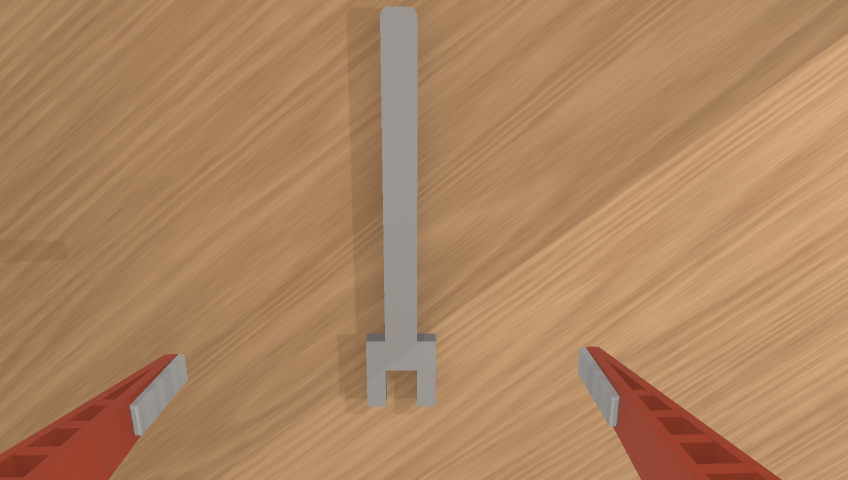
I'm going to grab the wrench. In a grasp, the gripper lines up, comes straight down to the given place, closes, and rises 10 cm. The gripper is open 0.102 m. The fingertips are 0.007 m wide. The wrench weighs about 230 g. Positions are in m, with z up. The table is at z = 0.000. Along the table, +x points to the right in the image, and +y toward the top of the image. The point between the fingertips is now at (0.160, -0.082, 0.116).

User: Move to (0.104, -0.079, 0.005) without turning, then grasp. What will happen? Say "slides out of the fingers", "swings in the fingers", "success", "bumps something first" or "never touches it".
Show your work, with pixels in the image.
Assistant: Open fingertips: (167, 245) and (387, 241)
Their height above the table: 0.005 m
Way in: a finger hits the wrench at (390, 236).
Answer: bumps something first

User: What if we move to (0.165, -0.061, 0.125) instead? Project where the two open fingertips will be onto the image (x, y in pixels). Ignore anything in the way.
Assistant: (183, 305) and (620, 298)

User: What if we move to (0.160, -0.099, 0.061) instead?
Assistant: (256, 336) and (530, 331)

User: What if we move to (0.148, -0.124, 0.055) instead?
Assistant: (235, 387) and (494, 382)

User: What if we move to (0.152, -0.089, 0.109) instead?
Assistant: (172, 377) and (541, 370)

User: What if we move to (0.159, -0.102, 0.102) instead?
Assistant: (210, 405) and (555, 398)

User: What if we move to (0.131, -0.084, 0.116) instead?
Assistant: (76, 373) and (467, 366)
